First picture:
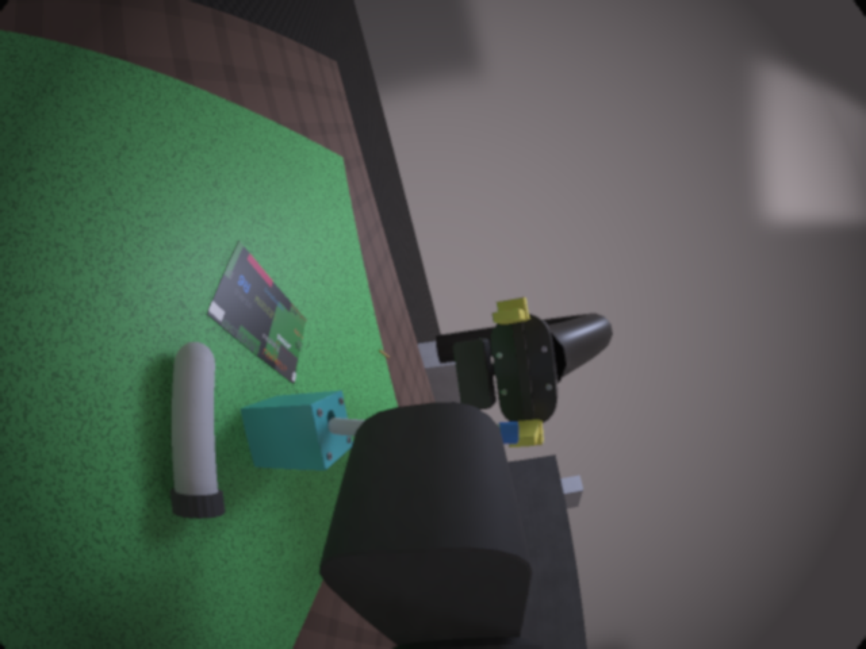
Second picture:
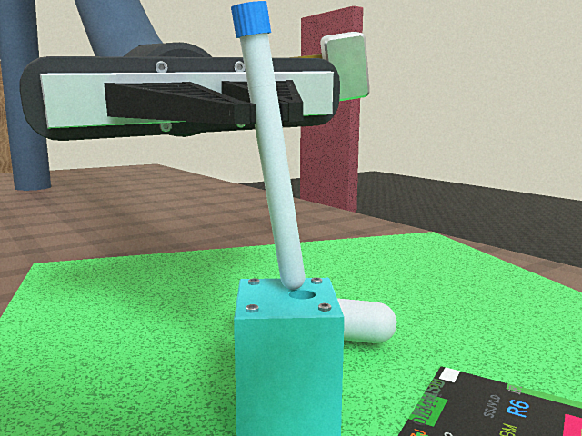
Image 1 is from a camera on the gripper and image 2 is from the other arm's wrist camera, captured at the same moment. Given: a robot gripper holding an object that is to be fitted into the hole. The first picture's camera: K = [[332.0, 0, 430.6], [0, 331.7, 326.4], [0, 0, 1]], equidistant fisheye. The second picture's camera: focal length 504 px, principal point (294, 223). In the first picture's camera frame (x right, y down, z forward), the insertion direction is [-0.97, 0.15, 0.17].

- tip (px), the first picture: (328, 425)
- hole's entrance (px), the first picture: (331, 418)
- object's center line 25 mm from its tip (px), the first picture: (375, 429)
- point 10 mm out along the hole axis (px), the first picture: (348, 417)
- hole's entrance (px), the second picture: (302, 294)
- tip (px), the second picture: (294, 288)
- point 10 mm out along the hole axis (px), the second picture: (302, 266)
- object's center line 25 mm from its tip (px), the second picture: (283, 221)
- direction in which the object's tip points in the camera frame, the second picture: [0.15, 0.94, 0.30]
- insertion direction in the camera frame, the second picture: [0.00, 0.97, 0.22]
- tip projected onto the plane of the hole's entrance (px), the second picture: (294, 289)
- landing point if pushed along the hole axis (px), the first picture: (328, 425)

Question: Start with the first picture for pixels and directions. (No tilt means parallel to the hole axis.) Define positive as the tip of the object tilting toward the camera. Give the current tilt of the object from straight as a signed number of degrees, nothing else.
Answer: 6

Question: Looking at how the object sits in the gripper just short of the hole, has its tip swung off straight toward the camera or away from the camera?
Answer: Its tip has swung 6° toward the camera.

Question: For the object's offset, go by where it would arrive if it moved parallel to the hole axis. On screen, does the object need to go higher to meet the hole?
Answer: Yes

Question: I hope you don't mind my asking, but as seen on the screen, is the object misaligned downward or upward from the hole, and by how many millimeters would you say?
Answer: Downward, 3.5 mm

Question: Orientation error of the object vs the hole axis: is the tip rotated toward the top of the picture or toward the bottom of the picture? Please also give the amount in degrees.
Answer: 8° up

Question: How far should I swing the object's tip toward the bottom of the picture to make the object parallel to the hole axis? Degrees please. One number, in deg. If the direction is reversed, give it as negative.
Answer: +8

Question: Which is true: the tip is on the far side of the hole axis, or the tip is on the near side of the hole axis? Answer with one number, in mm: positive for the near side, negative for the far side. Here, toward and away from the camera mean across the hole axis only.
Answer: +4.2

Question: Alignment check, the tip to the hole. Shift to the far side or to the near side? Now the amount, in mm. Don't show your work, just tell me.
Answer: 4.2 mm to the far side

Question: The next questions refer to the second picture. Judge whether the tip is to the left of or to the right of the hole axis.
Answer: left

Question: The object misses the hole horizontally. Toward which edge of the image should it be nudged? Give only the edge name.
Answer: right
